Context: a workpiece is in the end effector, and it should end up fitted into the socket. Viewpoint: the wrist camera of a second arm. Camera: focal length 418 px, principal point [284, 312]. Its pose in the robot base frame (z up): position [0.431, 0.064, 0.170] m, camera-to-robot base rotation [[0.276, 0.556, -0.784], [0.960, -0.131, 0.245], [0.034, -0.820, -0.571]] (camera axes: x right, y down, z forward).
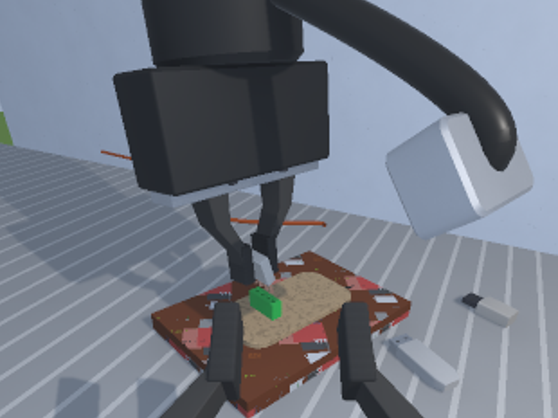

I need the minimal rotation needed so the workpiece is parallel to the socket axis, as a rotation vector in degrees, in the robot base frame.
[-18, -12, 0]
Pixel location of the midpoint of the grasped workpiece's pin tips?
[264, 287]
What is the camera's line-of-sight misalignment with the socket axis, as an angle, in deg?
57.3°
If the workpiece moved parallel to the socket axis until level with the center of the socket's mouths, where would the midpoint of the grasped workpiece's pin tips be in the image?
[263, 298]
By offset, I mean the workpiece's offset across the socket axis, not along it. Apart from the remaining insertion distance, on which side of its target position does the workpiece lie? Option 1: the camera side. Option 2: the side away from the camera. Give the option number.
1
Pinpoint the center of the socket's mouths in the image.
[265, 295]
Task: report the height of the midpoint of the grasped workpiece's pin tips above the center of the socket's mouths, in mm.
8.4 mm
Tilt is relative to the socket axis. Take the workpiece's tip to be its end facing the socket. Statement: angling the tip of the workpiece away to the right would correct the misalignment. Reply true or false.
false
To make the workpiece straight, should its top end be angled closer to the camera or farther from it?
It should be angled farther from the camera.
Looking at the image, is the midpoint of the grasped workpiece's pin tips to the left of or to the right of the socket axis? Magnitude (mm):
left, 1.0 mm
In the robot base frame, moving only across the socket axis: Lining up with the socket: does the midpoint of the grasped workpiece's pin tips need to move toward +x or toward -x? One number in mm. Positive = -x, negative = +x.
3.2
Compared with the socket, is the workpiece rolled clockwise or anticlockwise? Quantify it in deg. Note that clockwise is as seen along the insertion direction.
Can't tell exactly from this view: somewhere between 15.0° clockwise and 14.0° anticlockwise. I'd look again from closer, or from another side.
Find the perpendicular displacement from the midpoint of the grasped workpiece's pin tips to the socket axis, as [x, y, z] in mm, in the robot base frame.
[-3.2, 1.8, 0.0]
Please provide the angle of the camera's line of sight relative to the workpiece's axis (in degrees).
44.5°
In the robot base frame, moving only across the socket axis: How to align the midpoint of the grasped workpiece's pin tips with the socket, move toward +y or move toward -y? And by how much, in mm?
+y, 1.8 mm
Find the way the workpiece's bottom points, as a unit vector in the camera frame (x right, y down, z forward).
[0.21, 0.61, 0.76]
